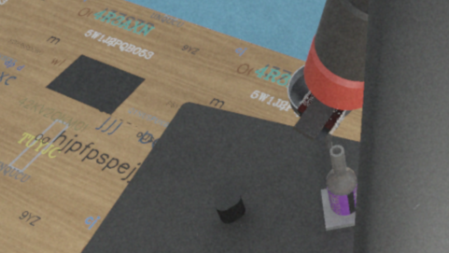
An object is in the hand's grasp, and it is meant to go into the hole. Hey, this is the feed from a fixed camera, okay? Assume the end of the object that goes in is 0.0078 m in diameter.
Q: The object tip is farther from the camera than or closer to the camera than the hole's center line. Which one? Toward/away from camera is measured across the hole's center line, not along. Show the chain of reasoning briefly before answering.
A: Tip at (328, 146), hole at (336, 150)
Gap along the axis ≈ 26.5 mm
Pushed straight in, it lands at (331, 162)
Its miss has a component of 10.6 px closer to the camera
Scale that way ≈ 0.85 px/mm
Offset = 10.6 / 0.85 = 12.5 mm
So: Closer
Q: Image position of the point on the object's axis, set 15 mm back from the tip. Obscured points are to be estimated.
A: (328, 137)
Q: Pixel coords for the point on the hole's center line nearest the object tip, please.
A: (334, 134)
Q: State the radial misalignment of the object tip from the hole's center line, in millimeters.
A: 14.1 mm
